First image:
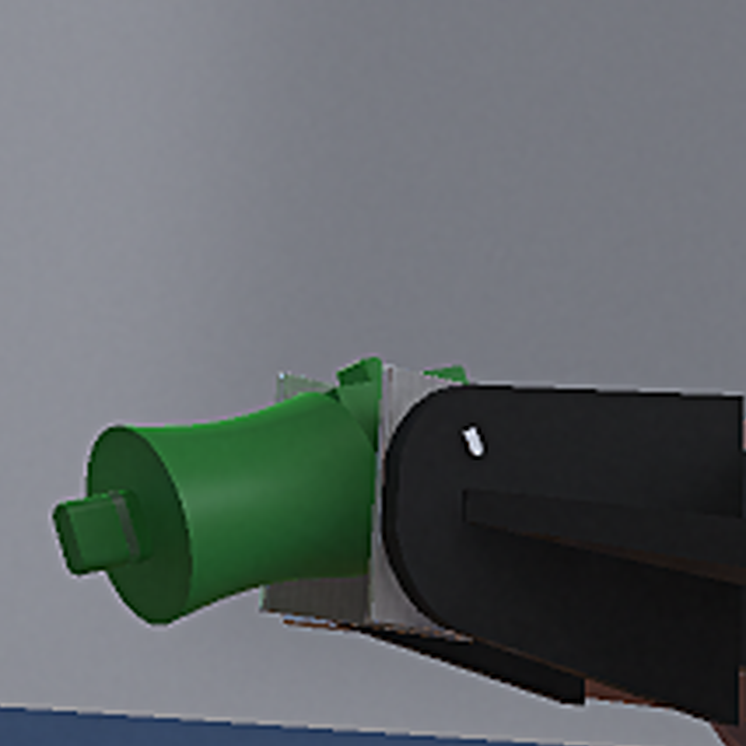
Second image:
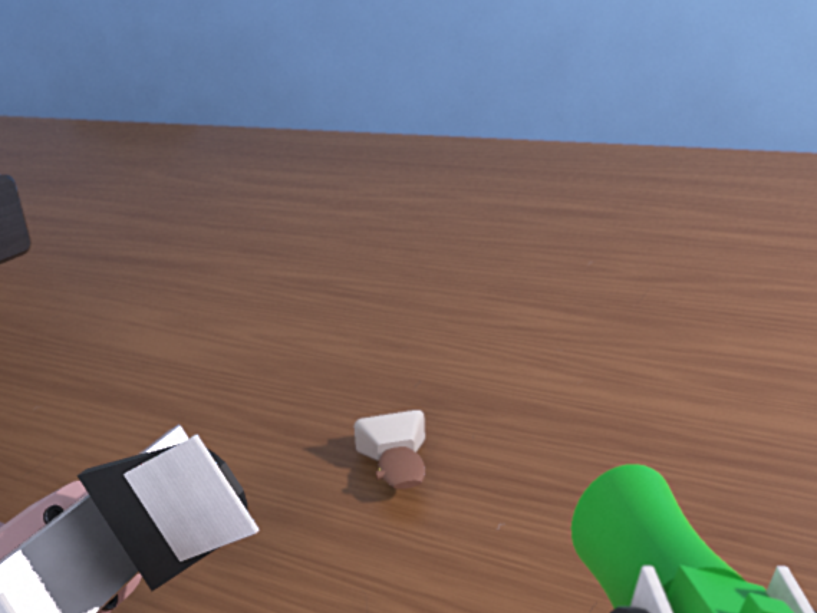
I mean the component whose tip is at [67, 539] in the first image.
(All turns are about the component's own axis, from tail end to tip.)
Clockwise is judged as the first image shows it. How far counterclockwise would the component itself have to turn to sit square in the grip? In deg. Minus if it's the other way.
-16
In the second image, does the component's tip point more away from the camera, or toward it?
away
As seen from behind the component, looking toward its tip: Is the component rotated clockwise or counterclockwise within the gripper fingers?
clockwise
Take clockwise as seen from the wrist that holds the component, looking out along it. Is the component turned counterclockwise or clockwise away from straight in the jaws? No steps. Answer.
clockwise
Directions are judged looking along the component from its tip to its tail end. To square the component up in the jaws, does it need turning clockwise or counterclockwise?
clockwise
